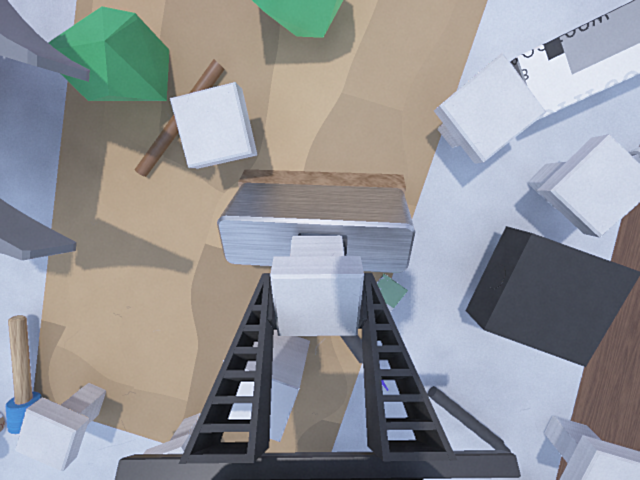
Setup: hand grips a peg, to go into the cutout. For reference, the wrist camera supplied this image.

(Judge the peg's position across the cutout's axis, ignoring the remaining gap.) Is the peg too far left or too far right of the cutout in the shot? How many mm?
Left, 2.4 mm
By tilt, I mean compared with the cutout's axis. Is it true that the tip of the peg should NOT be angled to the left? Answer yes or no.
yes
